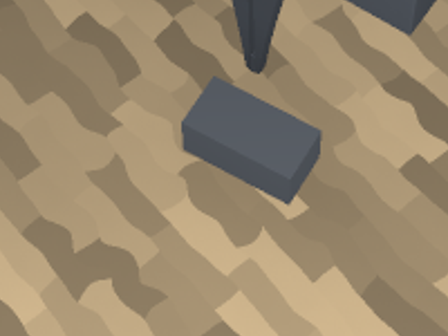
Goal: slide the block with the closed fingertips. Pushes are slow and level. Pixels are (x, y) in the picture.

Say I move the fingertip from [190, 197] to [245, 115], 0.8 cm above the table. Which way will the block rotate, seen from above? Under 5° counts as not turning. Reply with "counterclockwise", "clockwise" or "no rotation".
clockwise
